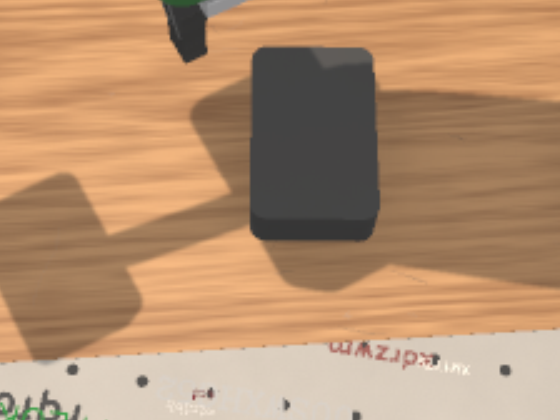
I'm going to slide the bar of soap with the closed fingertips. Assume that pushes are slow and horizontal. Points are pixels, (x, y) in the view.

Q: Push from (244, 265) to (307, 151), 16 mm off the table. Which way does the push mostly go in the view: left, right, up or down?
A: up

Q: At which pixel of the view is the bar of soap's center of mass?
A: (312, 142)

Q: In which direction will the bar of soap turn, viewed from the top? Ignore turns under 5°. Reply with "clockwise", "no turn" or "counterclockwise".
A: no turn
